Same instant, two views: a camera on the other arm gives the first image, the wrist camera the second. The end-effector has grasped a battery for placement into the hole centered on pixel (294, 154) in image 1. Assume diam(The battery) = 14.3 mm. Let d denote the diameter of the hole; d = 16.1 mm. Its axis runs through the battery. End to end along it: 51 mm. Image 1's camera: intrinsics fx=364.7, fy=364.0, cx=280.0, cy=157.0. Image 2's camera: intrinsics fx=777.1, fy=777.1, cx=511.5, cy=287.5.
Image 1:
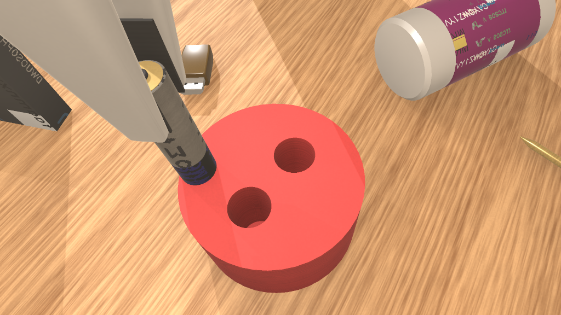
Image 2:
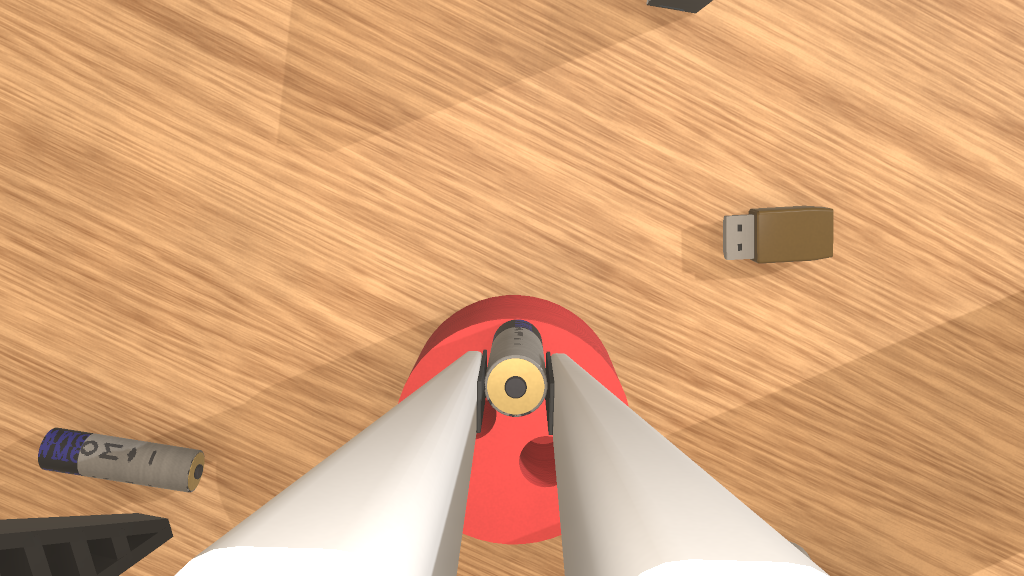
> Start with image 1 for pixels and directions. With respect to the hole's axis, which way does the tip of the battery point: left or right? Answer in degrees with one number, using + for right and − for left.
3
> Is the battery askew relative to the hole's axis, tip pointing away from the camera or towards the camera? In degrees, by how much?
Towards, 1 degree
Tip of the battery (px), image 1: (198, 169)
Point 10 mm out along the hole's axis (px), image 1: (293, 140)
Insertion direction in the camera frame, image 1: [0.07, 0.52, 0.85]
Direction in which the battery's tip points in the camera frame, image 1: [0.13, 0.52, 0.84]
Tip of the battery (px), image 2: (517, 343)
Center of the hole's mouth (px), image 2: (546, 461)
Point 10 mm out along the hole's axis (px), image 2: (547, 475)
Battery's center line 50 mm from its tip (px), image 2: (515, 386)
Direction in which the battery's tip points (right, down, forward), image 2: [0.01, -0.12, 0.99]
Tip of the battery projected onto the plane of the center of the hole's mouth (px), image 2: (517, 343)
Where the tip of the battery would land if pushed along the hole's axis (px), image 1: (199, 169)
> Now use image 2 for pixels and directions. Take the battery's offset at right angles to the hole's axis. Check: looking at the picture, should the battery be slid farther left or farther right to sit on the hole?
Farther right
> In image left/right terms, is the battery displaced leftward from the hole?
Yes
